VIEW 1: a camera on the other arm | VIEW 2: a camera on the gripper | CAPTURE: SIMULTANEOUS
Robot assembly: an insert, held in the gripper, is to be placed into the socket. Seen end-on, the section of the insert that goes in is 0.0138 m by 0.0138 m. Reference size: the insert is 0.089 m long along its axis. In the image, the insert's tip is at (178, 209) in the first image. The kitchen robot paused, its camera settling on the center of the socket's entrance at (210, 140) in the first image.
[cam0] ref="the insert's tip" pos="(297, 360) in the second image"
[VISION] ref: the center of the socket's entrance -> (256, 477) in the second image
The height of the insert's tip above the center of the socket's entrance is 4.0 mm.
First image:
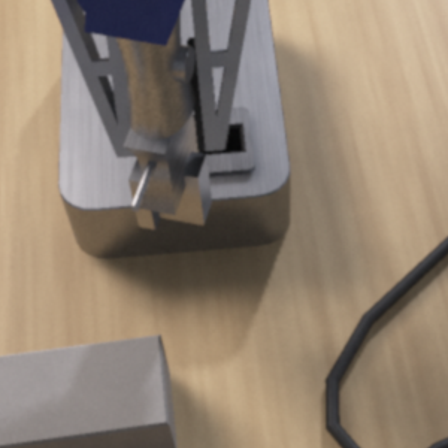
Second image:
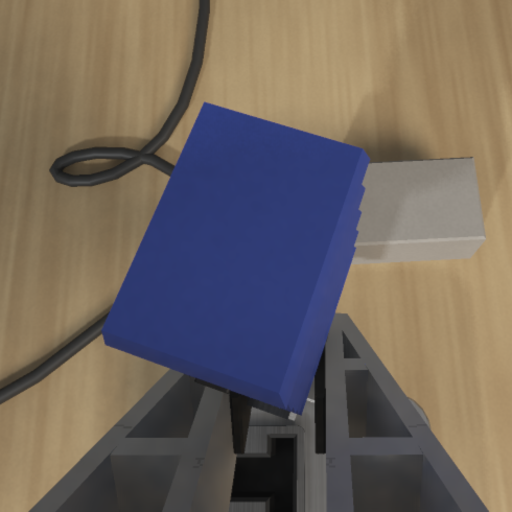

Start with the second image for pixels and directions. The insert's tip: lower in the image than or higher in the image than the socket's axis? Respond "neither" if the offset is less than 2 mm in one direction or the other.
Higher

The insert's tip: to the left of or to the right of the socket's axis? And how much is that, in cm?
0.82 cm right

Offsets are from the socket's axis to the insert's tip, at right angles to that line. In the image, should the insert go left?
Yes

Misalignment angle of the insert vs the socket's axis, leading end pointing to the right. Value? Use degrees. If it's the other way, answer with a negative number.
0

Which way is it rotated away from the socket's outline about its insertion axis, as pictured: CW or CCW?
CW

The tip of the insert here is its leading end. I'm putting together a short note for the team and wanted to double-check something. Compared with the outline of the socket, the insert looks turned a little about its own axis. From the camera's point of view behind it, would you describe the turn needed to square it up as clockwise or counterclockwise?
Counterclockwise
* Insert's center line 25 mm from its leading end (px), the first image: (166, 133)
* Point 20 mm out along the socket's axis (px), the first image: (203, 80)
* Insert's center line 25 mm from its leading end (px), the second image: (290, 345)
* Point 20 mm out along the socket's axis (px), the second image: (243, 485)
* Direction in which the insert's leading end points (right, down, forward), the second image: [0.02, 0.34, 0.94]
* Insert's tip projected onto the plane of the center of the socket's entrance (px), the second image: (298, 362)
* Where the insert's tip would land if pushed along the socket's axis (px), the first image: (180, 219)
